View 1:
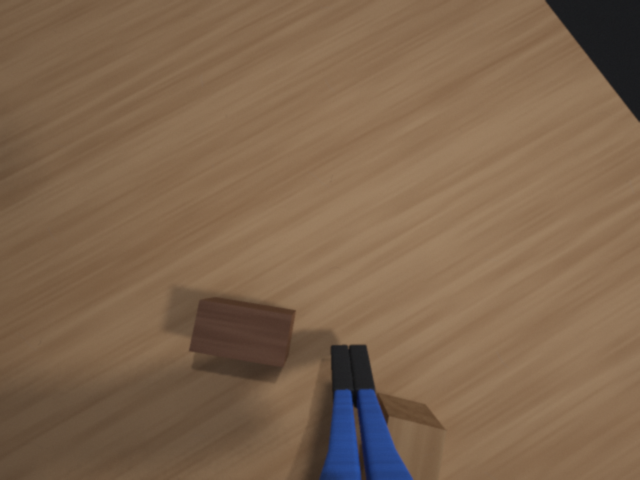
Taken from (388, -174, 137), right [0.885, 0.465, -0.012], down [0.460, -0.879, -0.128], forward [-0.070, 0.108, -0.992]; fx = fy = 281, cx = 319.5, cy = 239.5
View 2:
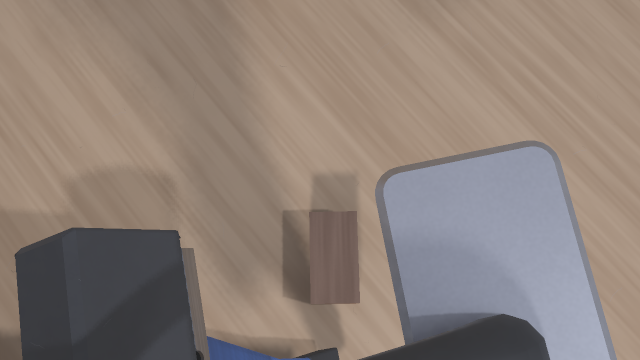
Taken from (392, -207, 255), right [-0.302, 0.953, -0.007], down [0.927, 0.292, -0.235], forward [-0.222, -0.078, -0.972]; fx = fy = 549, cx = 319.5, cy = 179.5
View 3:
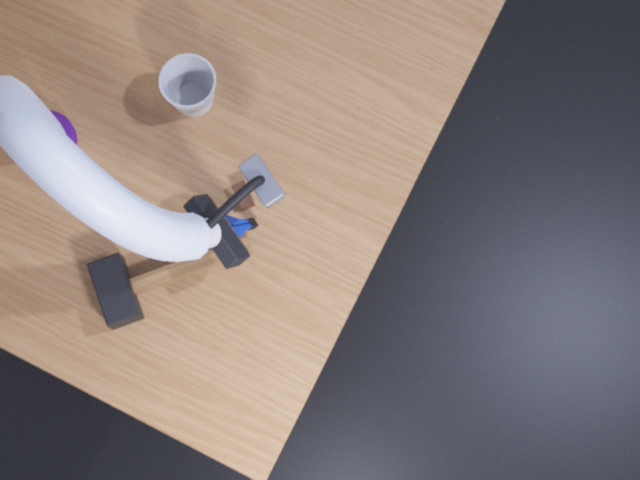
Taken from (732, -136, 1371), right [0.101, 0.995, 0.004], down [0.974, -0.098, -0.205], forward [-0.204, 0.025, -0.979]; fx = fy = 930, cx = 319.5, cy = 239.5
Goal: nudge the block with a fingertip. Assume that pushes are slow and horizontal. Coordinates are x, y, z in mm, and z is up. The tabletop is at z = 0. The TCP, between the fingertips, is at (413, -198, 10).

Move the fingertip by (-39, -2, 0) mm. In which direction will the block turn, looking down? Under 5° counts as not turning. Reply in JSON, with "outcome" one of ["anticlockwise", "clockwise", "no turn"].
{"outcome": "anticlockwise"}
